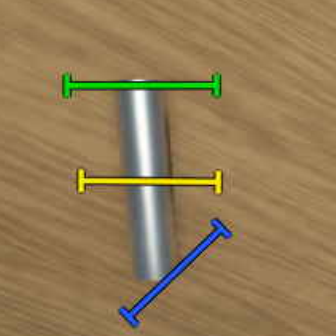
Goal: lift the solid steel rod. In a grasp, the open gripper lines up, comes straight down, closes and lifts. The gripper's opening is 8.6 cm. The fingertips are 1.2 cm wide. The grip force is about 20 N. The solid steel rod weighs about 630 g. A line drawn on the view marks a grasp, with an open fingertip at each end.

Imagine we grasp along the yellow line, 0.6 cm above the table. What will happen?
It's held firmly, and lifts cleanly.
